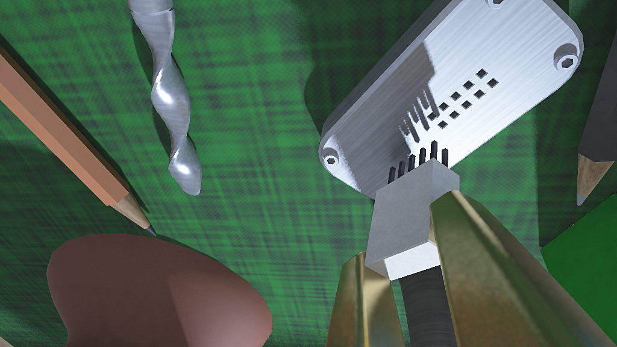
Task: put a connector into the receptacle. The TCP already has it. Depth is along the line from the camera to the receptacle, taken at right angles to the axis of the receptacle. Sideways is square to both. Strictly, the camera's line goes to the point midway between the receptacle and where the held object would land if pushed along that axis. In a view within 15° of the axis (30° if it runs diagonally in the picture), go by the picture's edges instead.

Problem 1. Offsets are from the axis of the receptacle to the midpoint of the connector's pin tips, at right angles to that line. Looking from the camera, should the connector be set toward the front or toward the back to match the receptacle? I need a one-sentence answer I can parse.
It should be set toward the front.
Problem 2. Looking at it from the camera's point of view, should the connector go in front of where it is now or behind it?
front
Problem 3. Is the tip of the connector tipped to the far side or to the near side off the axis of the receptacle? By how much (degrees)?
Near side, 7°
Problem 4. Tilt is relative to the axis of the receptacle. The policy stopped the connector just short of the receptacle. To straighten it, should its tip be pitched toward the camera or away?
Its tip should be pitched away from the camera.
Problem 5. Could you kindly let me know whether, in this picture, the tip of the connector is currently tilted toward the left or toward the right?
The tip is tilted toward the right.
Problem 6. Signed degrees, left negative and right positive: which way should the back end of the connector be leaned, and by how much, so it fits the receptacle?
+10°
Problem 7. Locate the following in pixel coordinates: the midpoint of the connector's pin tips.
[417, 159]
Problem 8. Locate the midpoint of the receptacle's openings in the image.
[461, 100]
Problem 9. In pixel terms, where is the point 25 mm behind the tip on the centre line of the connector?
[409, 247]
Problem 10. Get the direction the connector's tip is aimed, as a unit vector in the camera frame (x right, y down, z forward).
[0.24, -0.76, 0.61]
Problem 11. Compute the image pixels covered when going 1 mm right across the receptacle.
4.8
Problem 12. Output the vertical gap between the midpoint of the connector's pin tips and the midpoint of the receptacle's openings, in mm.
3.1 mm
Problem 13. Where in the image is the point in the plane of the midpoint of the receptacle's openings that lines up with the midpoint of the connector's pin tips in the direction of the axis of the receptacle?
[416, 151]
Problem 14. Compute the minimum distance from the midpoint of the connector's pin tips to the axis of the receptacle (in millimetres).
16.9 mm
